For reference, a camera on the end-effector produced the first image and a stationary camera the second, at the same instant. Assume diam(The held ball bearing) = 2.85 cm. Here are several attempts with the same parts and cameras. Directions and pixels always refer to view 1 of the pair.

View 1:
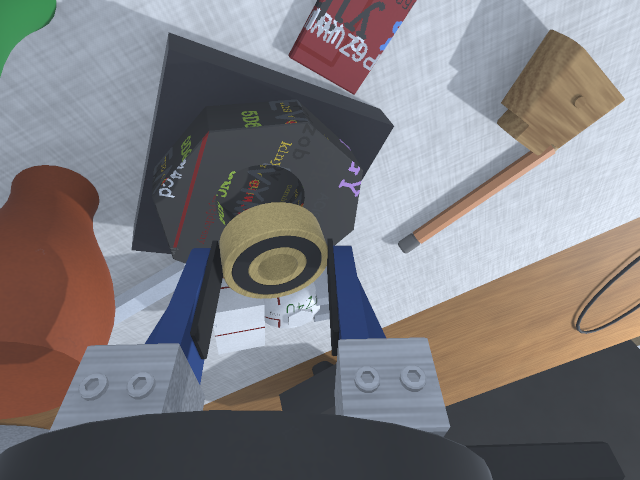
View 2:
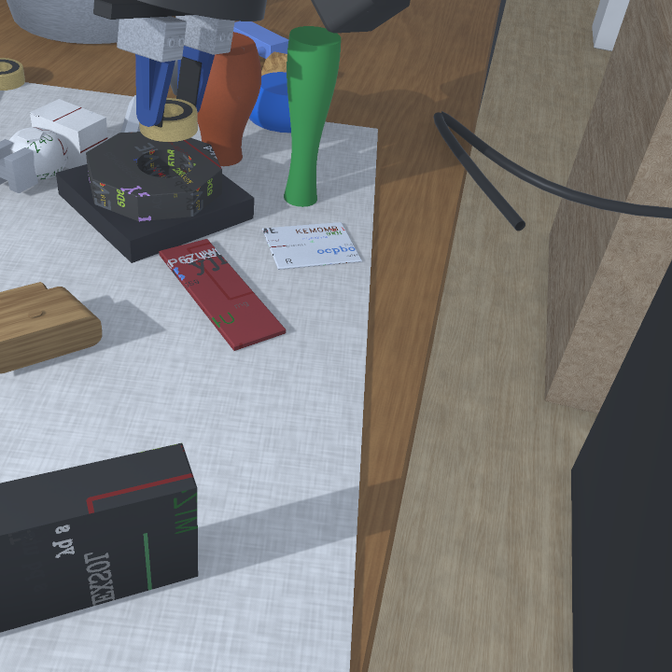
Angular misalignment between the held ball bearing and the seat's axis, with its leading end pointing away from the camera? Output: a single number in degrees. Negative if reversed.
-2.0
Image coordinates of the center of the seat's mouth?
[261, 202]
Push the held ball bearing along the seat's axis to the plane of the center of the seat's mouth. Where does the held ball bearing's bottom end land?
[259, 196]
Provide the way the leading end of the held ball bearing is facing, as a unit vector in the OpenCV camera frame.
[-0.27, -0.72, 0.64]

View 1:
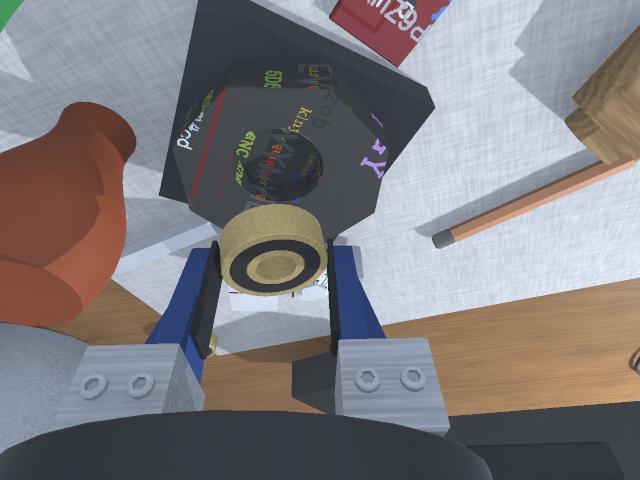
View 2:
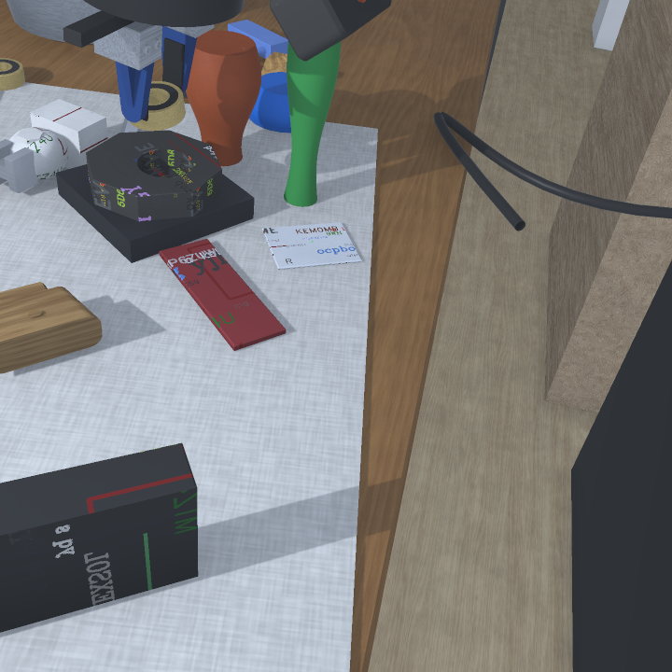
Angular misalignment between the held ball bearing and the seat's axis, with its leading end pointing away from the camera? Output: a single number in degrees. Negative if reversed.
-0.6
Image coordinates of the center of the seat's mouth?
[277, 168]
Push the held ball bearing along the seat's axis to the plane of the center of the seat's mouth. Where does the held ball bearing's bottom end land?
[276, 180]
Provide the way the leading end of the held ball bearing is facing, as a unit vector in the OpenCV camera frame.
[-0.19, -0.77, 0.61]

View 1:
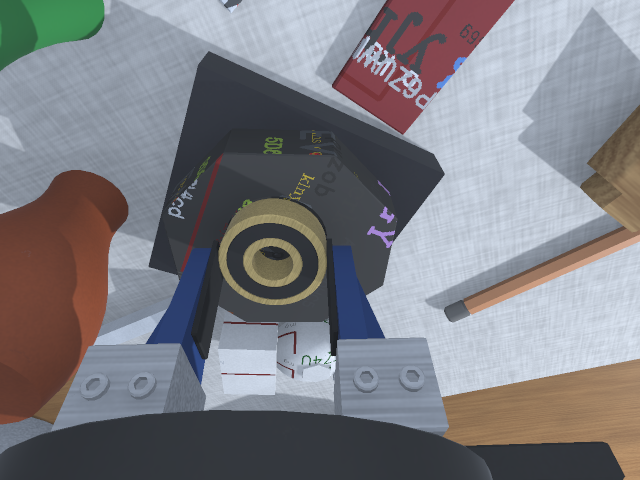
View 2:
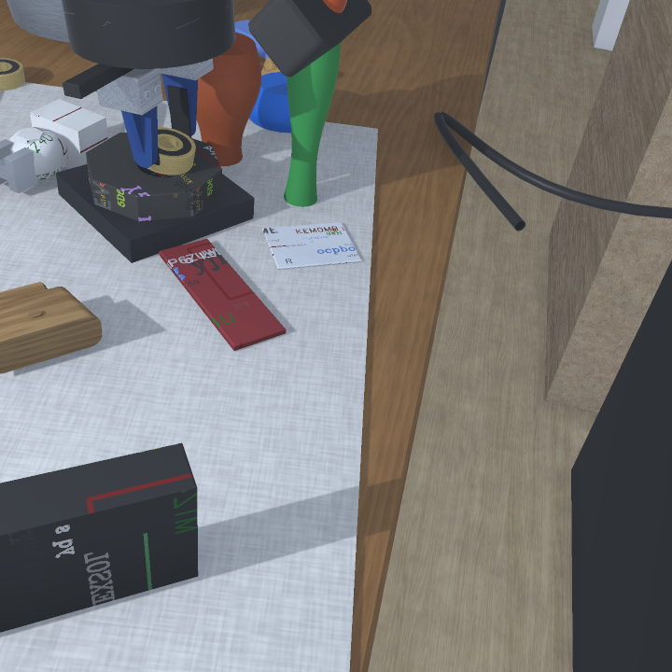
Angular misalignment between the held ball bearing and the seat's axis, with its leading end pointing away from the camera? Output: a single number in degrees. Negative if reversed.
9.3
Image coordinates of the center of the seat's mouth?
[277, 238]
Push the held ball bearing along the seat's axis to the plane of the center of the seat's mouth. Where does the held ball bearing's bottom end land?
[276, 238]
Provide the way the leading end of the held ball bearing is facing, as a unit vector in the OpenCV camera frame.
[0.00, -0.50, 0.86]
